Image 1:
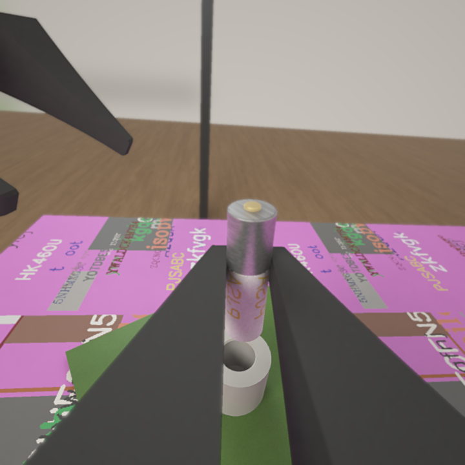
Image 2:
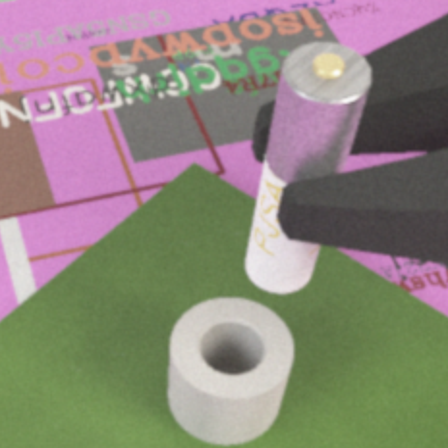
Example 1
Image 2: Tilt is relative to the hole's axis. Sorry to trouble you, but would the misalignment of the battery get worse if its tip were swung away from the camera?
Yes

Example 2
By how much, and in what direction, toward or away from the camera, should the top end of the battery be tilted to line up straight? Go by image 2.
2° away from the camera

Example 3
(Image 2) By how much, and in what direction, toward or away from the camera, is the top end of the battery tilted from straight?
2° toward the camera

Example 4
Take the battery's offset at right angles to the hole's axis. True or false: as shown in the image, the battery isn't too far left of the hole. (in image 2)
True

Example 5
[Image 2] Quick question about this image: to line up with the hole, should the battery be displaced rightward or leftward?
It should be displaced leftward.

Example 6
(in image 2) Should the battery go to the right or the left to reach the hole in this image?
The left

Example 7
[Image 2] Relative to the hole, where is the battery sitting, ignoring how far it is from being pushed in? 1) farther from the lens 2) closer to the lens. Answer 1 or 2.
1
